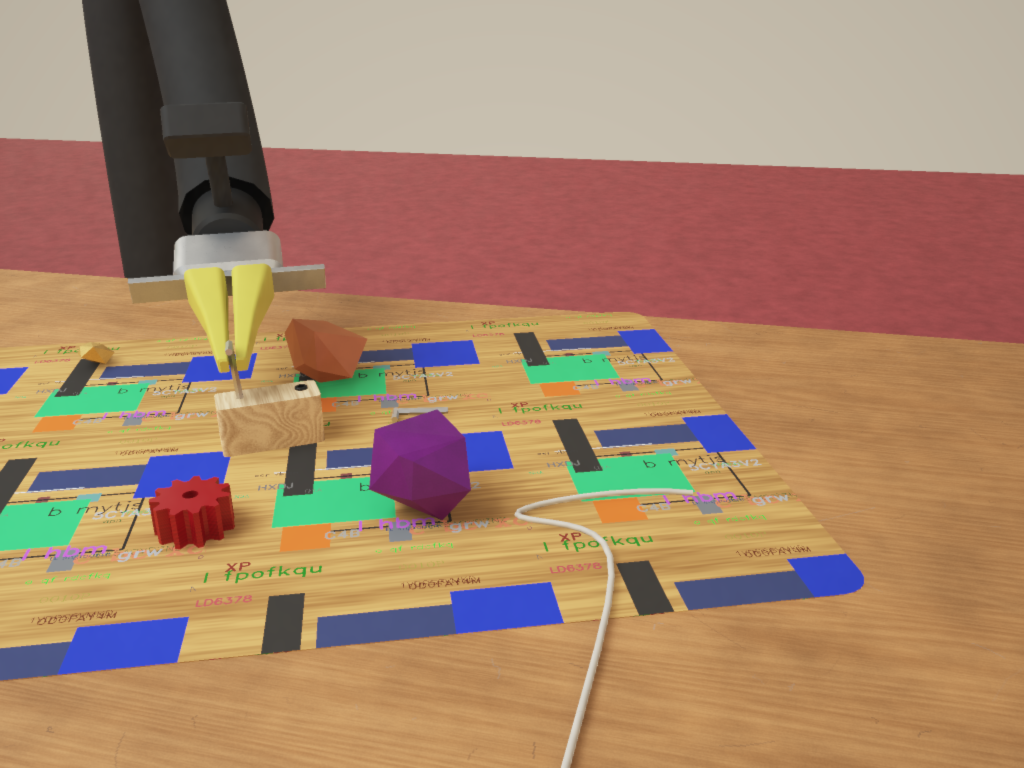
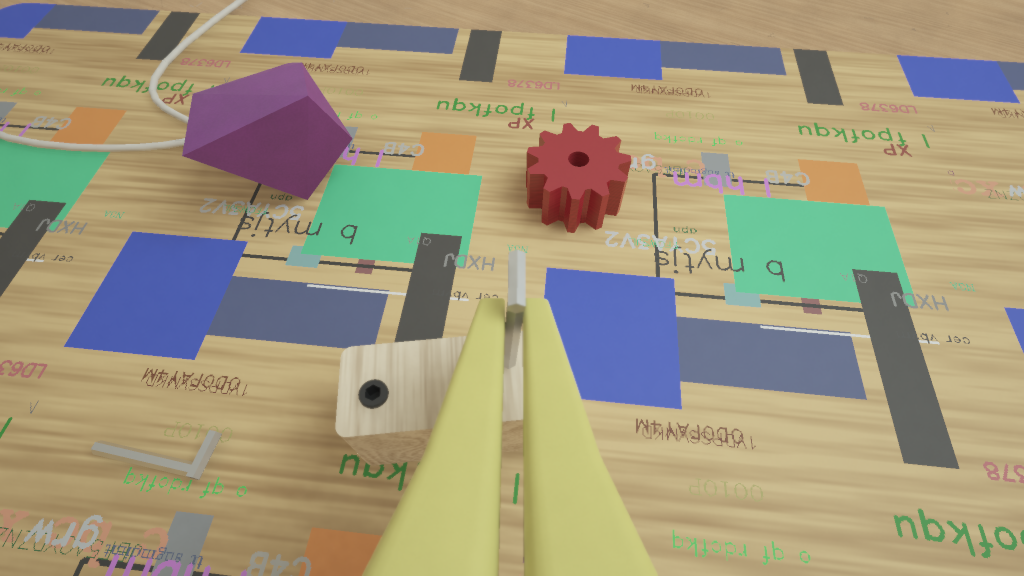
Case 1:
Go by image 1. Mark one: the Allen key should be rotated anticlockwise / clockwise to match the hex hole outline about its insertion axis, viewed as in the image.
anticlockwise
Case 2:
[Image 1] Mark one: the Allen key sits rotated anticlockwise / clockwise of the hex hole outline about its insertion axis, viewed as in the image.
clockwise
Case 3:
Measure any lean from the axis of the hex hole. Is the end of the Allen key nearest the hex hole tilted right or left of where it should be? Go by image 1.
right
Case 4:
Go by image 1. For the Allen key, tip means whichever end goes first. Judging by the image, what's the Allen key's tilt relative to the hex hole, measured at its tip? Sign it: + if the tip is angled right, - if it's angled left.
4°
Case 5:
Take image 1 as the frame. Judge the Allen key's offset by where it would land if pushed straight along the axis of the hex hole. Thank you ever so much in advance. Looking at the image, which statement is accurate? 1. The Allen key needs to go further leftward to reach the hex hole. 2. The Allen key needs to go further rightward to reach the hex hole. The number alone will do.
2
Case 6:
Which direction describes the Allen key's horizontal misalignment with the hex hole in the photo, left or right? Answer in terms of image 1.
Left
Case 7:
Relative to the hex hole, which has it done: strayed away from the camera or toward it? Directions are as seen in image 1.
toward
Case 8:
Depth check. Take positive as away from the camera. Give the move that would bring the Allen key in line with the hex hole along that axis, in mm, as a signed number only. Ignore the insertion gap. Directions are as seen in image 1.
+8.9
